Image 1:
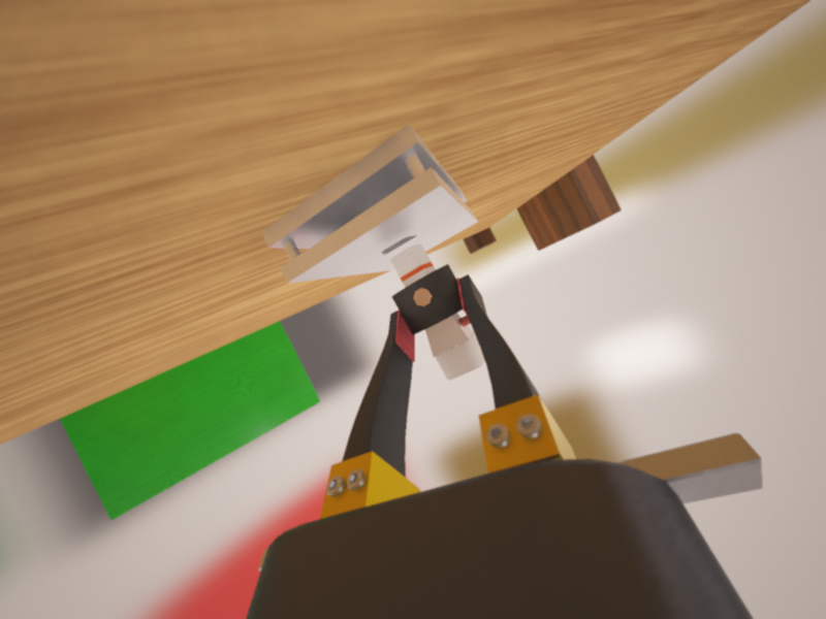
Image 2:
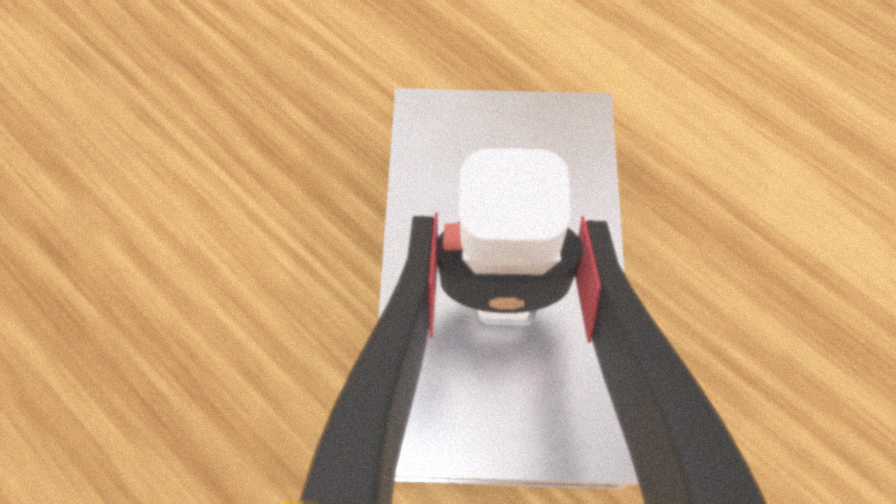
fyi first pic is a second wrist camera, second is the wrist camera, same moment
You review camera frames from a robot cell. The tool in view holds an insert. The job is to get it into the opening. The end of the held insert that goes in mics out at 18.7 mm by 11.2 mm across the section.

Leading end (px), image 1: (403, 252)
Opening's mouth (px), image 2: (506, 302)
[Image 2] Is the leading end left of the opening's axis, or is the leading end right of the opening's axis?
Left
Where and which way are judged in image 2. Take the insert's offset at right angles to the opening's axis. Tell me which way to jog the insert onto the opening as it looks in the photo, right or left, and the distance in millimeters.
Right, 1.1 millimeters
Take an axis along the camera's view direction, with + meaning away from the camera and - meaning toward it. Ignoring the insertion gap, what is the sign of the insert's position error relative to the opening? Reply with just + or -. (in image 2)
-
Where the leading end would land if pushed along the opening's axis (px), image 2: (502, 306)
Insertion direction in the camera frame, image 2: [0.01, 0.39, 0.92]
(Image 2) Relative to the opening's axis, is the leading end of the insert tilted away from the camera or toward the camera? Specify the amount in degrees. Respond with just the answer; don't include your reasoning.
1° away
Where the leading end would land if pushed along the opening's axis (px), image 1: (398, 243)
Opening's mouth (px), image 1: (397, 244)
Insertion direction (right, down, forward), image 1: [-0.45, -0.89, 0.00]
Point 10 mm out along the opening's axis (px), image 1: (406, 262)
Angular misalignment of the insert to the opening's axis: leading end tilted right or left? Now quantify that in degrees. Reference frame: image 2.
2° right
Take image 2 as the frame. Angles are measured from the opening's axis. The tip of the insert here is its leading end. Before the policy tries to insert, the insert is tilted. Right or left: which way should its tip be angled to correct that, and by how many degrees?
Left, 2 degrees
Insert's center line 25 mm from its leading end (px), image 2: (506, 269)
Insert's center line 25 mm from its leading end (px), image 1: (427, 295)
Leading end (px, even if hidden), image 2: (503, 300)
